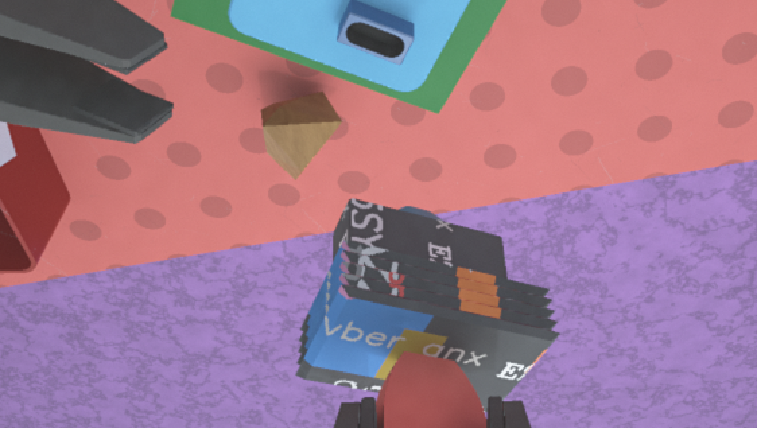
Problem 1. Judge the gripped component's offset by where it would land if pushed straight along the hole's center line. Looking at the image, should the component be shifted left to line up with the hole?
Yes
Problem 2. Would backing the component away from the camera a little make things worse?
Yes
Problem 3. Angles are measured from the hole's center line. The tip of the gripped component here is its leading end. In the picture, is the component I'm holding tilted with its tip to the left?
Yes
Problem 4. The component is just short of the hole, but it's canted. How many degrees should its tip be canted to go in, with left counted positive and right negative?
-2.1°
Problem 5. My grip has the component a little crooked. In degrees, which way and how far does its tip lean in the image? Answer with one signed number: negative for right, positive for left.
2.1°
